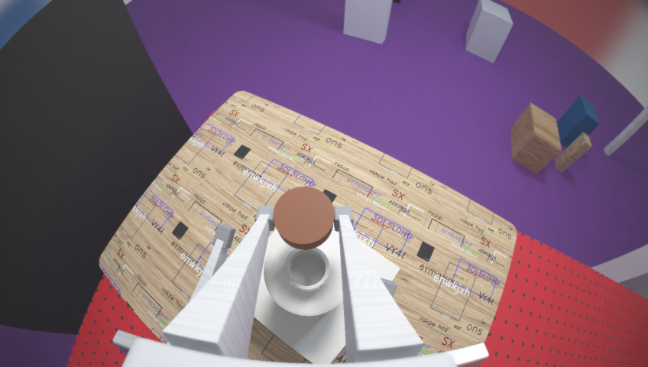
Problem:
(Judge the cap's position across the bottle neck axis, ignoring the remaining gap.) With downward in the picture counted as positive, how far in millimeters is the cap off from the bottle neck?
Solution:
-23.8 mm
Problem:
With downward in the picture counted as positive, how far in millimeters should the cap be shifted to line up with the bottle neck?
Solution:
+23.8 mm
